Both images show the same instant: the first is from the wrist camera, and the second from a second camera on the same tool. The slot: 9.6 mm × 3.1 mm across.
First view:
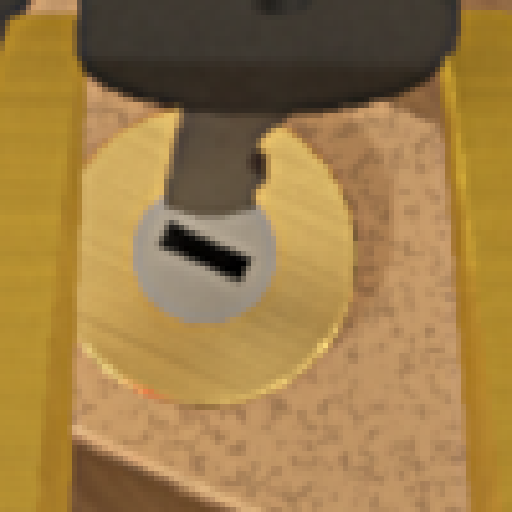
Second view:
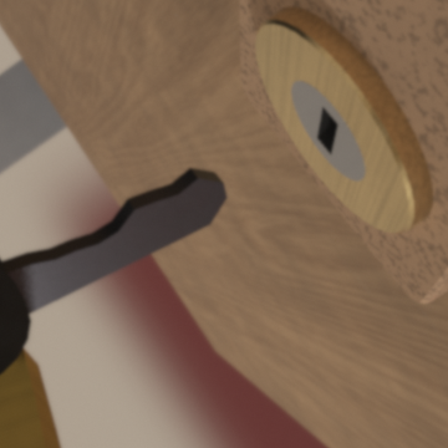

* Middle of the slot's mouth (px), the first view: (204, 251)
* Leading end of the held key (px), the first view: (209, 204)
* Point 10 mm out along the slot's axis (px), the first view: (200, 231)
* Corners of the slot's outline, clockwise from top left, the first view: (169, 219), (253, 257), (240, 284), (156, 246)
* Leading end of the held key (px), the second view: (221, 185)
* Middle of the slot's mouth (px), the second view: (327, 131)
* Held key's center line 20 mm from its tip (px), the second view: (81, 254)
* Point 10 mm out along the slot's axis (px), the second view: (259, 176)
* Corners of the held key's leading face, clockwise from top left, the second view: (215, 172), (223, 183), (227, 197), (218, 187)
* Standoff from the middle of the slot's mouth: 14 mm
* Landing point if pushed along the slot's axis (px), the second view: (318, 119)
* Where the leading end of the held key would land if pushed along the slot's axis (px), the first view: (214, 236)
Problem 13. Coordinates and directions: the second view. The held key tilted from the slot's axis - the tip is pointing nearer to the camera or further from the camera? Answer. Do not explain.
Further
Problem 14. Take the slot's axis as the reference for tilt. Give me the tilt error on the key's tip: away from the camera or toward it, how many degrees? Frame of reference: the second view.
Away from the camera, 3°
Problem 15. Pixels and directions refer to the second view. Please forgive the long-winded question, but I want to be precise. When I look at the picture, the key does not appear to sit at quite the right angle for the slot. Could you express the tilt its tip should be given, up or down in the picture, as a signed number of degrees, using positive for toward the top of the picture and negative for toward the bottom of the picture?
+8°
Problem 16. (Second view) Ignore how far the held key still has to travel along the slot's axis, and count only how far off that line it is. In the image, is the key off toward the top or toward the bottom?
Top
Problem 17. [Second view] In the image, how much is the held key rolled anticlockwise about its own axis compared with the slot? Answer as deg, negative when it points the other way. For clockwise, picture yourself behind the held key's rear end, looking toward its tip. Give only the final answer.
25
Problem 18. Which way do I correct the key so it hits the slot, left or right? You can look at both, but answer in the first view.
left
